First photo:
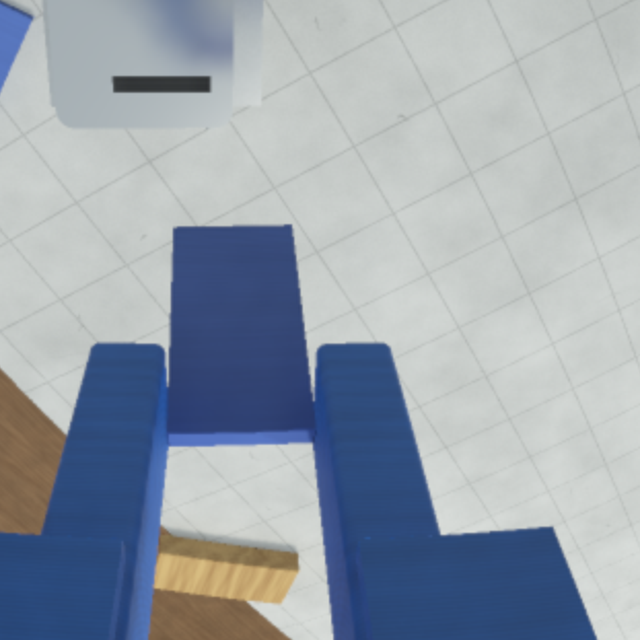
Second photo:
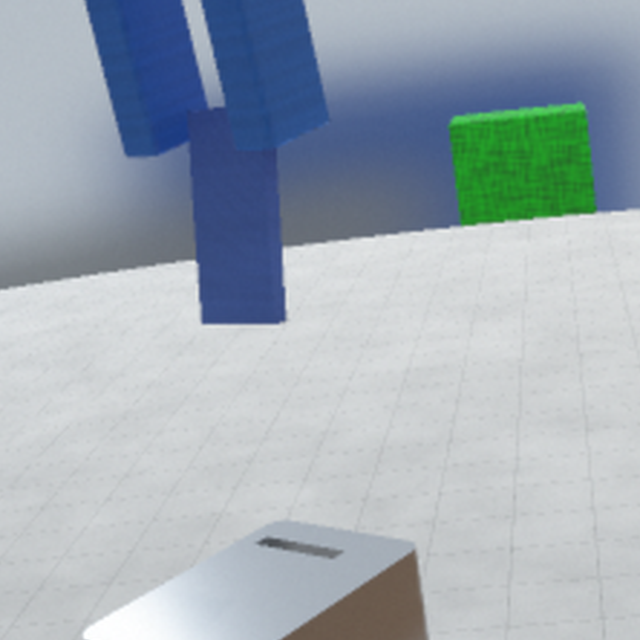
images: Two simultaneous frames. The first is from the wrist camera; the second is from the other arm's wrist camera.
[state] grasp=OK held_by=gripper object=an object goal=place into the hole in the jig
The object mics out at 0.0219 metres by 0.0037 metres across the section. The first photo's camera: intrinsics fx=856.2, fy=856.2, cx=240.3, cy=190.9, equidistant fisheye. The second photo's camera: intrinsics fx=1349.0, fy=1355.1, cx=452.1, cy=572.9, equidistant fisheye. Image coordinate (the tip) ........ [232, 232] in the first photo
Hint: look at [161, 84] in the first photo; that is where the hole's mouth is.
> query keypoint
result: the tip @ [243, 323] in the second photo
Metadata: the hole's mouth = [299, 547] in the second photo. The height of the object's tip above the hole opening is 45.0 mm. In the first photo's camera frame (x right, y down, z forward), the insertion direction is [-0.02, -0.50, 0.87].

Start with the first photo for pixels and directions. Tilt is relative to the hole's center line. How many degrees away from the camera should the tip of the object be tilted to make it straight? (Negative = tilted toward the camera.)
9°

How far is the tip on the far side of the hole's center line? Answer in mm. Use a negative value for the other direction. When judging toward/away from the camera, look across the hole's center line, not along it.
9.6

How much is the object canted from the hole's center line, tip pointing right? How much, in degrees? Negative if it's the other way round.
-2

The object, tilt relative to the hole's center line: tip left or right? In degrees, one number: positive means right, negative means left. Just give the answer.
-2
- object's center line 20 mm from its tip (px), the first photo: [236, 311]
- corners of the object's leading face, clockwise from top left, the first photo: [173, 226], [292, 223], [291, 238], [174, 240]
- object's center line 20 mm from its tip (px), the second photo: [236, 228]
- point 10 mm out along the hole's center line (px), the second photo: [291, 503]
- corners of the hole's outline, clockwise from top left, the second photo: [254, 544], [266, 536], [345, 551], [333, 559]
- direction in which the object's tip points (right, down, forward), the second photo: [0.05, 0.96, 0.28]
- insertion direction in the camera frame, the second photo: [0.12, 0.90, 0.41]
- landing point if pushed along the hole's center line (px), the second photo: [278, 518]
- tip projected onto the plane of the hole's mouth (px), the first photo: [231, 127]

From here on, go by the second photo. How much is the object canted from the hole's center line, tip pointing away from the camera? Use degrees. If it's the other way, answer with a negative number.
-7

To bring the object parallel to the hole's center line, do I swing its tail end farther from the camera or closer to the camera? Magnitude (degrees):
7° closer

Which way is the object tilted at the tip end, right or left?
Left

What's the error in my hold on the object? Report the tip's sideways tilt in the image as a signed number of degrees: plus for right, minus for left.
-6°
